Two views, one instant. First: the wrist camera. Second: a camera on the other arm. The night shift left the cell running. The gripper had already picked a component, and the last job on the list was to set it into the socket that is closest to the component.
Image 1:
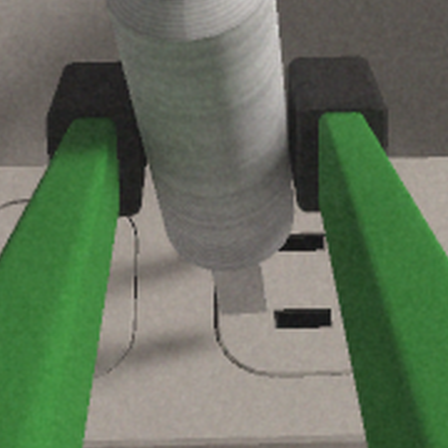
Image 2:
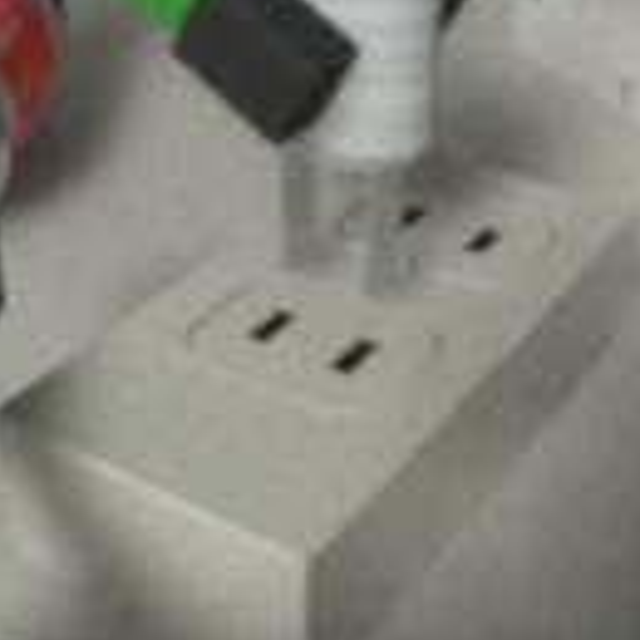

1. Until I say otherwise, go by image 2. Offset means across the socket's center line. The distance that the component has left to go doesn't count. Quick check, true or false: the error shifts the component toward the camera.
False
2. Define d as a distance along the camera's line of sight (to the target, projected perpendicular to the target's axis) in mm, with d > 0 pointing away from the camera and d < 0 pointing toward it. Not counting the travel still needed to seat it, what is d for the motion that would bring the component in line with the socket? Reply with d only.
-7.5
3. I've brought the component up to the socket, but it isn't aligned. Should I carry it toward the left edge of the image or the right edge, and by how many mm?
The left edge, 3.5 mm
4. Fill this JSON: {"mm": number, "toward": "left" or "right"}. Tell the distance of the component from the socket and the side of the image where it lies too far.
{"mm": 3.5, "toward": "right"}
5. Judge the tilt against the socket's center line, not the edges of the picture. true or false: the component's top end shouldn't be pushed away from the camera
true
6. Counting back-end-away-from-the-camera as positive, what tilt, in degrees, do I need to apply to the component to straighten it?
-6 degrees
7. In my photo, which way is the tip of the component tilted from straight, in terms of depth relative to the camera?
Toward the camera
